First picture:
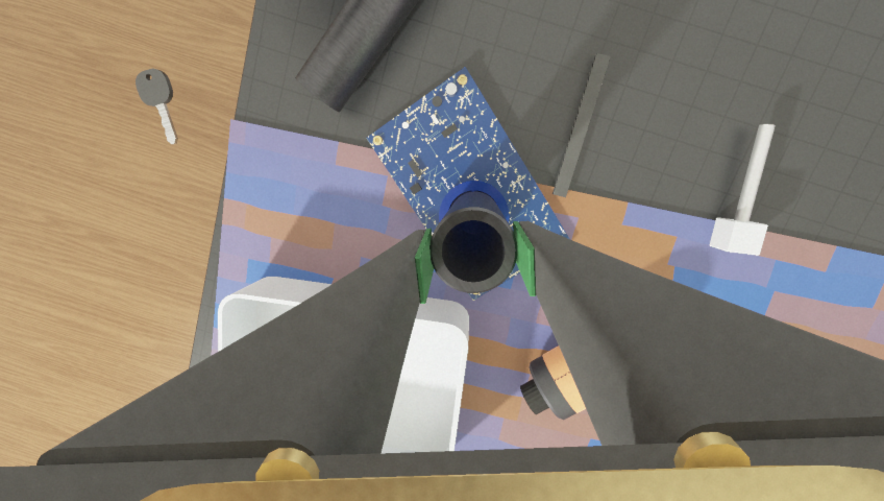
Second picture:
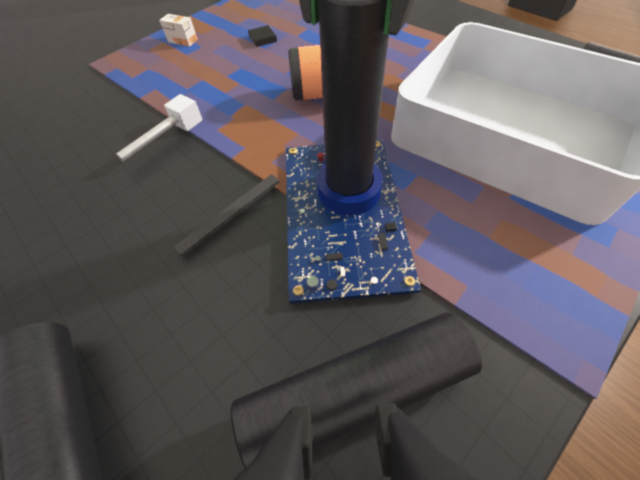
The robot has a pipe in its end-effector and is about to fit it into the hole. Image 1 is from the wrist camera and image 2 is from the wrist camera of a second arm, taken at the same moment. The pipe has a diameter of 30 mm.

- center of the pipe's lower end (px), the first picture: (474, 216)
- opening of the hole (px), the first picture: (473, 216)
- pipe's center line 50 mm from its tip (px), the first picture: (474, 228)
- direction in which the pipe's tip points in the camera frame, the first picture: [0.09, -0.20, 0.98]
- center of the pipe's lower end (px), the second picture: (348, 177)
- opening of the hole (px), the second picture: (349, 177)
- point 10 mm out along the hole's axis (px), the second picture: (350, 166)
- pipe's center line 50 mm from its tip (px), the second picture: (351, 110)
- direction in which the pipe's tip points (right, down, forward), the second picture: [0.04, 0.55, 0.83]
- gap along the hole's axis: 0.2 mm
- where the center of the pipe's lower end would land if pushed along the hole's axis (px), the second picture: (348, 177)
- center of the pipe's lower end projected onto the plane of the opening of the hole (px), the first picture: (474, 216)
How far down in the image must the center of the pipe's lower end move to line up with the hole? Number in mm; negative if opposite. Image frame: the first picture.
-0.1
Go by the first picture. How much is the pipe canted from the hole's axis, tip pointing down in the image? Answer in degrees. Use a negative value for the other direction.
0
